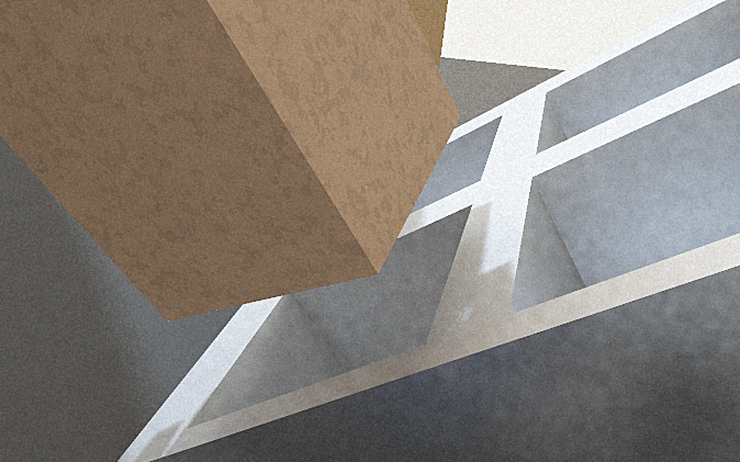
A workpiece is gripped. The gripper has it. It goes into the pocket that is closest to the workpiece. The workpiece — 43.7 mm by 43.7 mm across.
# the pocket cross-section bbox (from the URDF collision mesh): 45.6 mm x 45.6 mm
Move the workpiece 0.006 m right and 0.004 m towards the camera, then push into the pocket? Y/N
No. That move goes the wrong way. Tilt the workpiece's tail end 9.0° away from the camera, pivoting on its tip. Roll it 9.9° counterclockwise, as seen from its tail end. Move the workpiece 0.006 m left and 0.004 m towards the camera. Then guide it straight in.
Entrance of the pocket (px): [339, 309]
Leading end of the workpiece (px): [316, 217]
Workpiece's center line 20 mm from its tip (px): [249, 114]
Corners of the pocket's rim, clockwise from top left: [287, 288], [472, 204], [425, 344], [186, 429]
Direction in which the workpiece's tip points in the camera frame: [0.47, 0.71, 0.52]
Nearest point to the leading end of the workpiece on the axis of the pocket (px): [291, 239]
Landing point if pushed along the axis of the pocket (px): [361, 285]
